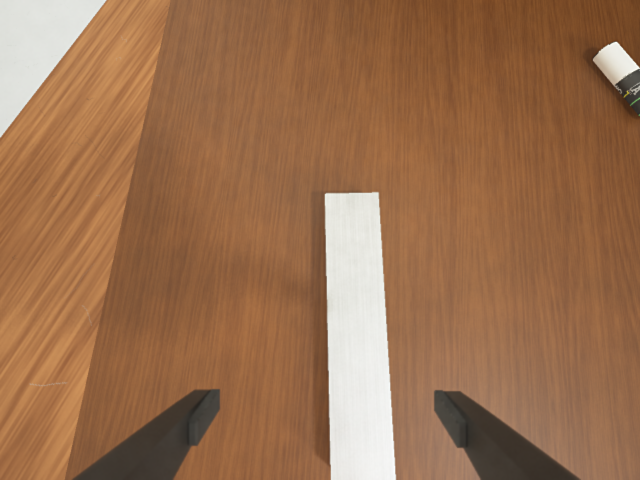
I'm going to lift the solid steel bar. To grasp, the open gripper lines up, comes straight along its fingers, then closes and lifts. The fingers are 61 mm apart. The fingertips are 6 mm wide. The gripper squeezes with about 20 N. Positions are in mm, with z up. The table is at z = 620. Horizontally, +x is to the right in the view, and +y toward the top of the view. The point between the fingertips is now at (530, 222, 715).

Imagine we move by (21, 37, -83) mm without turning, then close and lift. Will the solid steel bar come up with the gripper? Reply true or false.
true

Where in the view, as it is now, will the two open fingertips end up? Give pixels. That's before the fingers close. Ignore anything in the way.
(307, 296) and (423, 296)

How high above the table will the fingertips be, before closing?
13 mm

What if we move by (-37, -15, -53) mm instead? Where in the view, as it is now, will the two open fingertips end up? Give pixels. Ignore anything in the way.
(165, 416) and (311, 417)

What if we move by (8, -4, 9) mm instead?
(238, 421) and (474, 422)

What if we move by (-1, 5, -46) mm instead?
(249, 367) and (398, 368)
